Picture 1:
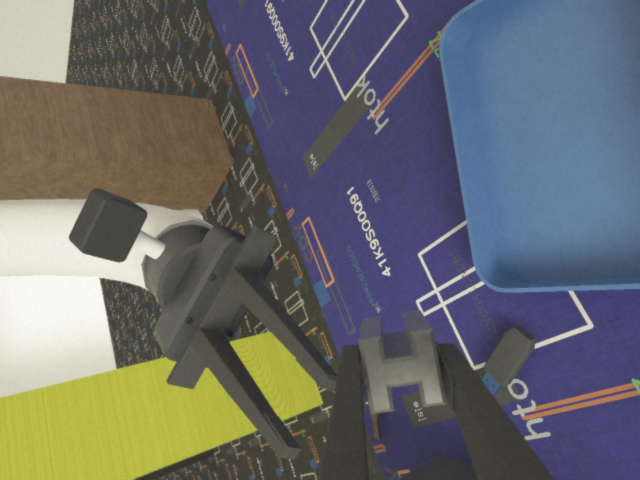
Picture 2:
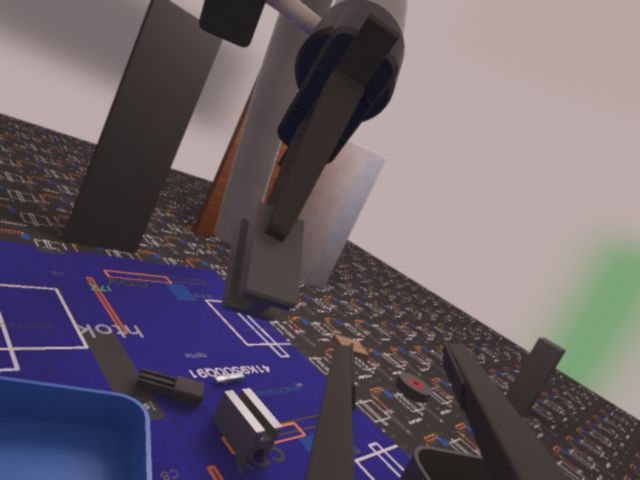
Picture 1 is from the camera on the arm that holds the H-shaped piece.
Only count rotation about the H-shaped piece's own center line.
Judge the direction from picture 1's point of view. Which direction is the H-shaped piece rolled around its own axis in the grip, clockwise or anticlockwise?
anticlockwise

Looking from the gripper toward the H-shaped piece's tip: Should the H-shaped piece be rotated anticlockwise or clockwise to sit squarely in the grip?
clockwise

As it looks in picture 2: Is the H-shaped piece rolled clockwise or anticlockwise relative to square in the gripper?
clockwise

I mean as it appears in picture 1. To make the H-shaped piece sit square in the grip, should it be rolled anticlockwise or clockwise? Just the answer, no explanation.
clockwise

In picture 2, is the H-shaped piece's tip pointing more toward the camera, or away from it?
toward
